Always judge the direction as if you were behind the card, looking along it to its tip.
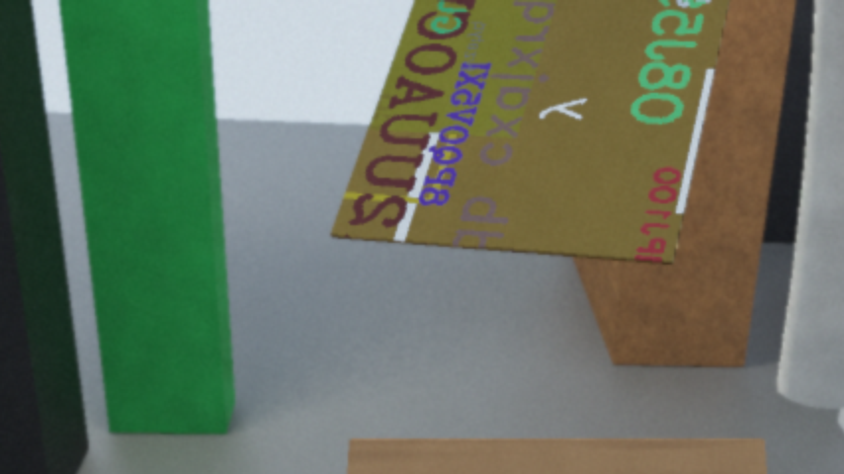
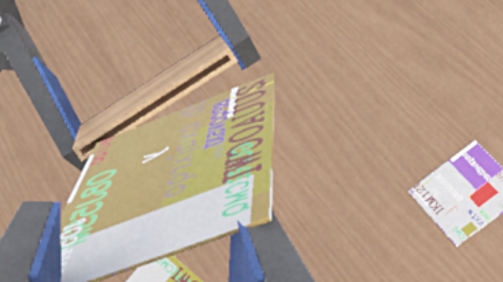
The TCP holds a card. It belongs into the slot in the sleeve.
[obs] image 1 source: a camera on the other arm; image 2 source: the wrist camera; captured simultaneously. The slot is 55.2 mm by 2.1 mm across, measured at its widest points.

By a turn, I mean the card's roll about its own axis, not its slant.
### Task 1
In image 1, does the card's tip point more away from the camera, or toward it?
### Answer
Toward

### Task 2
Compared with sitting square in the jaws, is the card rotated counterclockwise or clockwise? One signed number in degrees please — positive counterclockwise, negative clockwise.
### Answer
+26

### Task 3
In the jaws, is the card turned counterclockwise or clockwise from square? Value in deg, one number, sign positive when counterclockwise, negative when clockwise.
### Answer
+26
